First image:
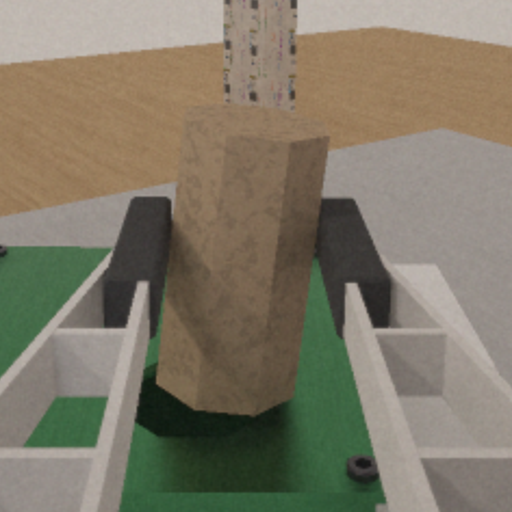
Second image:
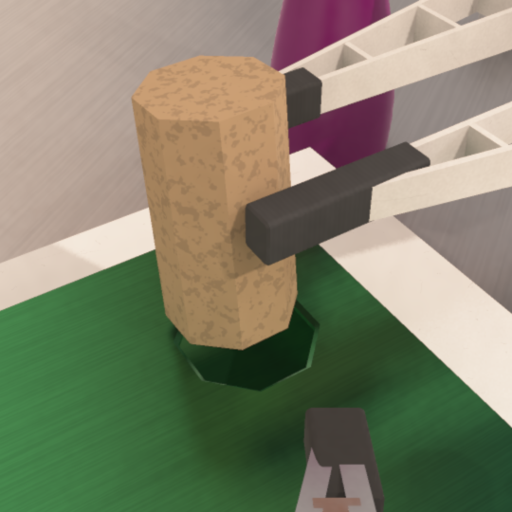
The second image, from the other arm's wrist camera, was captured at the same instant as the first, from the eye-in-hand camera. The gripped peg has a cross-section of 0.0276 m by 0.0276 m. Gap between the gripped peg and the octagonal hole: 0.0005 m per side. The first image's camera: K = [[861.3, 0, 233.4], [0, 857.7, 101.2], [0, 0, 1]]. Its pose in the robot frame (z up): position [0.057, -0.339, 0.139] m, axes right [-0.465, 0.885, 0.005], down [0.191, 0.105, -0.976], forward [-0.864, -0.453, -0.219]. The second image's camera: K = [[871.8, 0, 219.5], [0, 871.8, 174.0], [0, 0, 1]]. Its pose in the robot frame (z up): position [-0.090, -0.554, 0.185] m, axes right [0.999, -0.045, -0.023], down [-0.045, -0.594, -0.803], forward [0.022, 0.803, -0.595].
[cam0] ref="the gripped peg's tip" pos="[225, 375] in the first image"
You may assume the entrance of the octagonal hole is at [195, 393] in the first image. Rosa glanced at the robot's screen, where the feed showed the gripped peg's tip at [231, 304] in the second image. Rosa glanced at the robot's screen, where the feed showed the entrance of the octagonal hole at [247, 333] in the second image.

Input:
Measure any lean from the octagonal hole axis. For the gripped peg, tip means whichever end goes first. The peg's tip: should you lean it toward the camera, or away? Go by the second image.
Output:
away
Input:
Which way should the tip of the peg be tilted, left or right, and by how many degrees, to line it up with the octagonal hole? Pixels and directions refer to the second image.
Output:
Left, 4 degrees
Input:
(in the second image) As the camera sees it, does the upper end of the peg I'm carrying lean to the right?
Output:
No
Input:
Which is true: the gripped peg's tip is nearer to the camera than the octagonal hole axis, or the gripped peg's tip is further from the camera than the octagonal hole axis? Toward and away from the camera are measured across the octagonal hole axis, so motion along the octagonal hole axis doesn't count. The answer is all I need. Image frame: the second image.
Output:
Further
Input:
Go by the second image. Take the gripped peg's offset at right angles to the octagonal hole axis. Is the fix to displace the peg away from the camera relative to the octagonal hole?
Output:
No
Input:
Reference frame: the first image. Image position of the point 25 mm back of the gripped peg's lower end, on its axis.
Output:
[238, 262]
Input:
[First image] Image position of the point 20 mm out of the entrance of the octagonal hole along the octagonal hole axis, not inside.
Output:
[195, 304]
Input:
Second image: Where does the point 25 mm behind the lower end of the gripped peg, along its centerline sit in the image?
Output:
[222, 212]
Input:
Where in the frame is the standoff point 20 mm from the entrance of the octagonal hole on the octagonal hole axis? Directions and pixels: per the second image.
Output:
[246, 266]
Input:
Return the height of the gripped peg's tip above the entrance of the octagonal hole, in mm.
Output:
4.0 mm
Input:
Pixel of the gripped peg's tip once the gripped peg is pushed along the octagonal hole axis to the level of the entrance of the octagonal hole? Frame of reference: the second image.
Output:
[232, 316]
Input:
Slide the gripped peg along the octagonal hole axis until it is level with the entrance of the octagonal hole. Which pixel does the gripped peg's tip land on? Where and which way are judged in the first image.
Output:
[225, 392]
